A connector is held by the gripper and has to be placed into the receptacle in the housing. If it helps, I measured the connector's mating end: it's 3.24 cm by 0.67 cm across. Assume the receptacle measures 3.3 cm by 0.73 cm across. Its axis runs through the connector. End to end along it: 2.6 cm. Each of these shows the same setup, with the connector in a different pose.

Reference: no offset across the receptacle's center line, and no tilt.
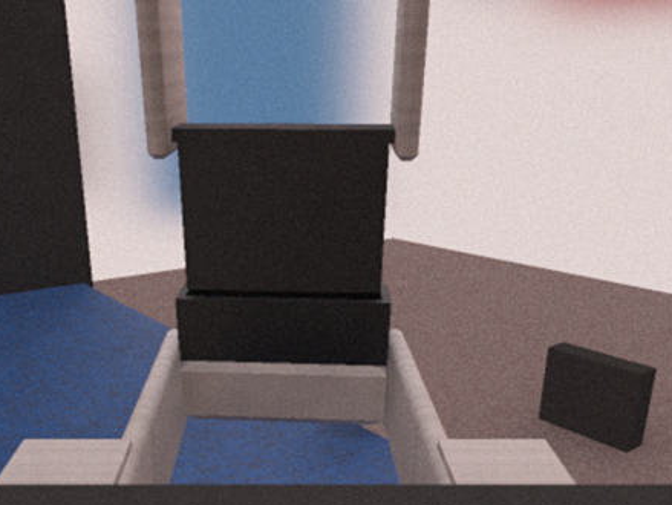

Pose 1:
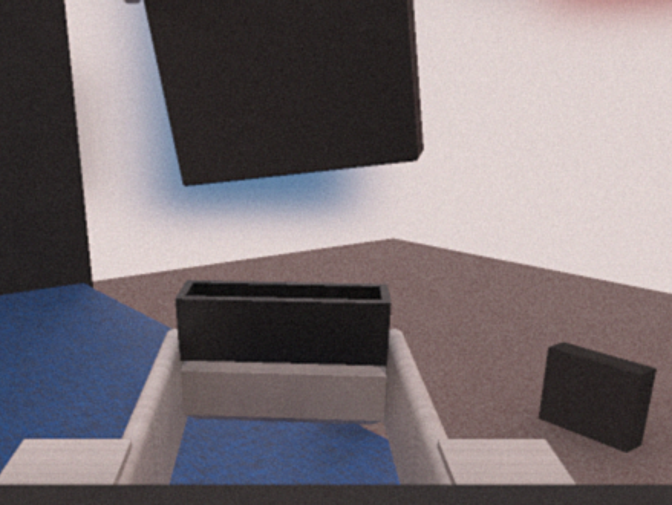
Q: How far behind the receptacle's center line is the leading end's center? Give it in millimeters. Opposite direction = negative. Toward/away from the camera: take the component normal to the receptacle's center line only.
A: -17
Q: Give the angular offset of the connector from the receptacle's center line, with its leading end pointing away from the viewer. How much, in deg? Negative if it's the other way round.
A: 0
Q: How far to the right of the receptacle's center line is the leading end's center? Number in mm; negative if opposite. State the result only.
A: +2
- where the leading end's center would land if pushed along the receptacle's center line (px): (299, 327)

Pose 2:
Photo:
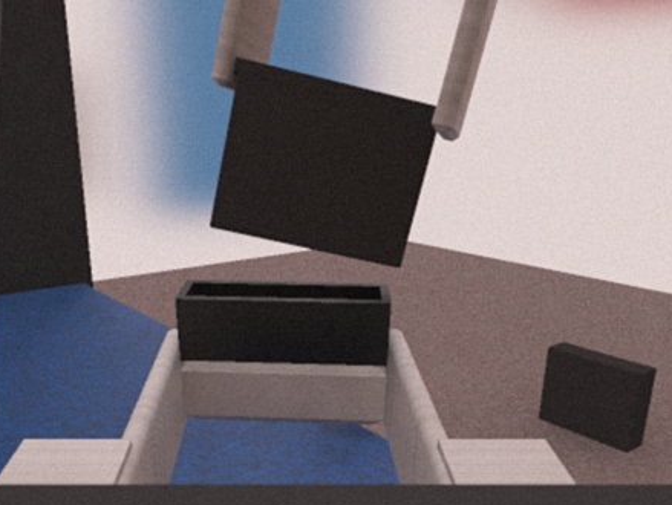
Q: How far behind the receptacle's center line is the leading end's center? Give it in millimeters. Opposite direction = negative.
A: +2
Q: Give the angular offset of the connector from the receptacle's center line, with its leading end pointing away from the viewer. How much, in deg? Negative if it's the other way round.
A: -9
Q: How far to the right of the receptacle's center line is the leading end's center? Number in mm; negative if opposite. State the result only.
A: +3
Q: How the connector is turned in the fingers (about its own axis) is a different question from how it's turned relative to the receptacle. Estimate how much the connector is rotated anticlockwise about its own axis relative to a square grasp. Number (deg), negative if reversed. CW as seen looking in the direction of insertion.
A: +20
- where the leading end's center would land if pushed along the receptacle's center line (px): (304, 287)

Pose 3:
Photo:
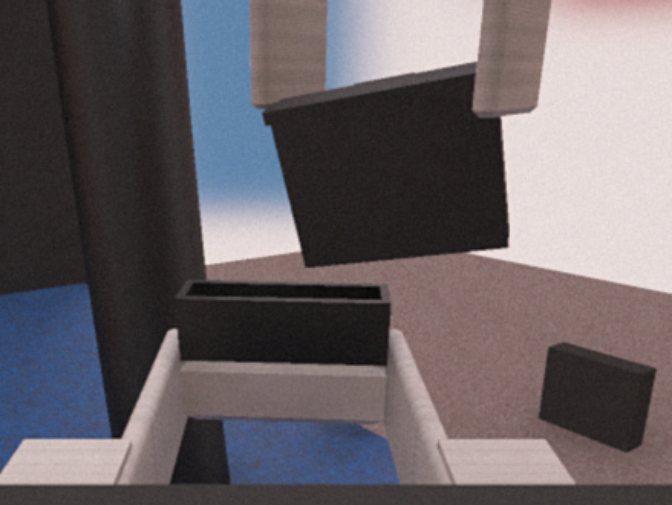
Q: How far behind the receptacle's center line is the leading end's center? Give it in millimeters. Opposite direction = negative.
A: -1
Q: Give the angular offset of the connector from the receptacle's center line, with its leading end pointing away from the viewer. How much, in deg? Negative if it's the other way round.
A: +8
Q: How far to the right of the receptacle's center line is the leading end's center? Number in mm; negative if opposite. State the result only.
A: +20
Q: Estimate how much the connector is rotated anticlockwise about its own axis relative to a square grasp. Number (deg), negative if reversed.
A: +20
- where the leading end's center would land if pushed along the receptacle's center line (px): (401, 297)

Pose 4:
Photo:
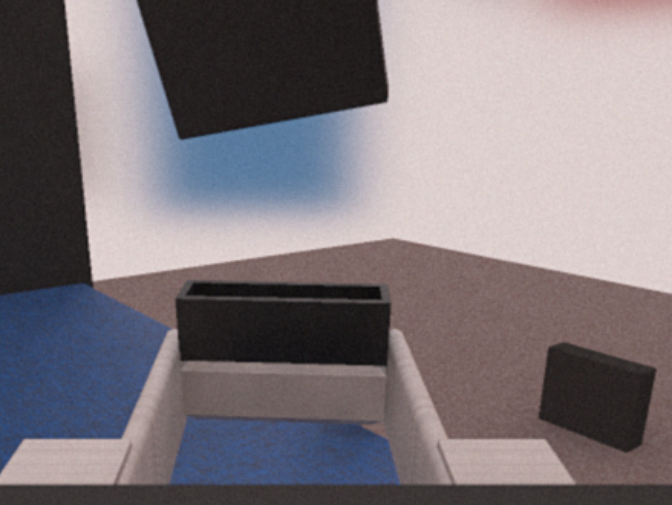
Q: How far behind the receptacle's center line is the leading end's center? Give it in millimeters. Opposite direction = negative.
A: 0
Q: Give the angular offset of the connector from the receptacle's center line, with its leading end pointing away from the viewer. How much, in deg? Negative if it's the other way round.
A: +11
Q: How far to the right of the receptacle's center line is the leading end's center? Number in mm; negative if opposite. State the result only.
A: 0
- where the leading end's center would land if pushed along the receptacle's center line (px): (283, 291)

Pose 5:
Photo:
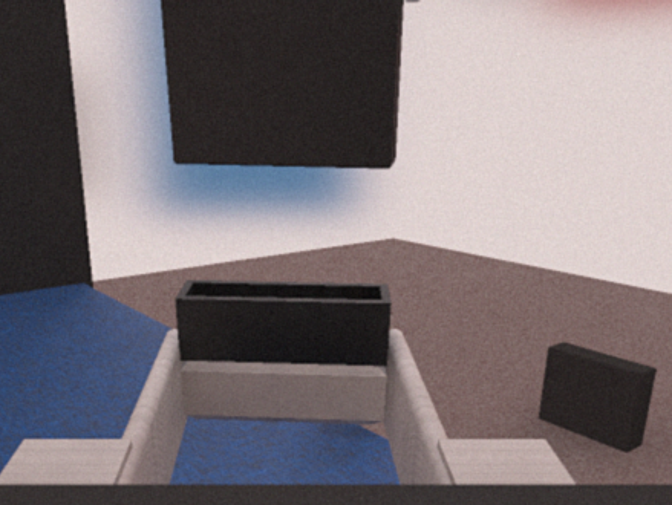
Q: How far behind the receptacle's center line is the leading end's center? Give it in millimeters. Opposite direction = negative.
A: -7
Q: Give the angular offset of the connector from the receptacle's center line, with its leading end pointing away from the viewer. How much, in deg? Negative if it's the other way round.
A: 0
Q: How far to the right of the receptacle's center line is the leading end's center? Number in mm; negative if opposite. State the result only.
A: 0
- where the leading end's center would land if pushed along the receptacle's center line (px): (284, 304)

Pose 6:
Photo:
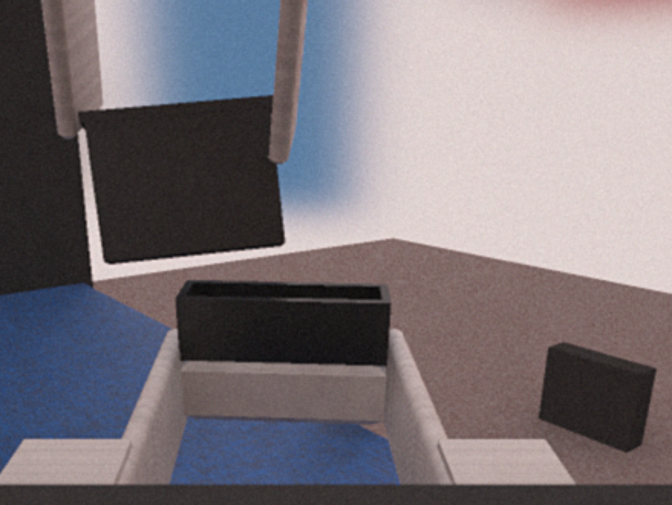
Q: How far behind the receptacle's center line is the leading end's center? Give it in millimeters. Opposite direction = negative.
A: +11
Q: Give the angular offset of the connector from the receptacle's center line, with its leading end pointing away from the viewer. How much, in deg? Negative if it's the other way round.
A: -19
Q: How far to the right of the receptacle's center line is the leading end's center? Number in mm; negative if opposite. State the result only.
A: -15
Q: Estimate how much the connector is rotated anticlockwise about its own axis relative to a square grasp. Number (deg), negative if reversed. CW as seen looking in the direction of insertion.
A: +8
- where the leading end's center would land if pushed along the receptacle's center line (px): (197, 272)

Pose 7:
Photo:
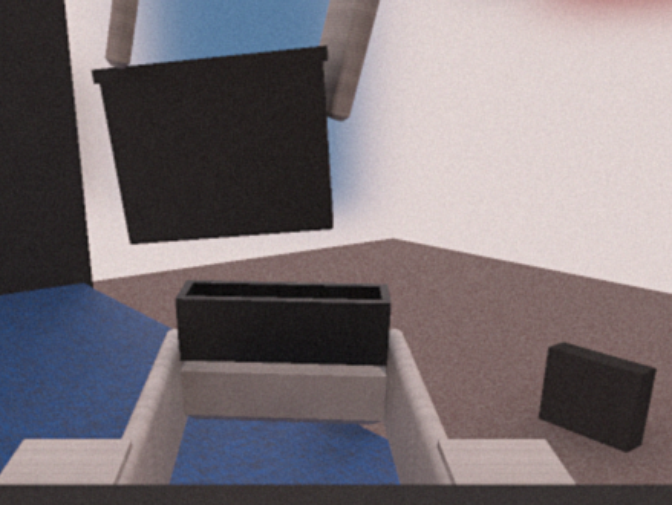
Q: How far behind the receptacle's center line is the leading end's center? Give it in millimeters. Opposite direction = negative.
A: -2
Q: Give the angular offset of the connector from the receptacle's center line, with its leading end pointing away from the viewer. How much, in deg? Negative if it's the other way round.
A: -1
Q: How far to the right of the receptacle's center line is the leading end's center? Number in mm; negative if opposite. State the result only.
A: -8
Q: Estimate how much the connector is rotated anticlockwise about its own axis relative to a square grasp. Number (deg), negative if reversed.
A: -16
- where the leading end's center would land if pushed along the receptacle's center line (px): (235, 296)
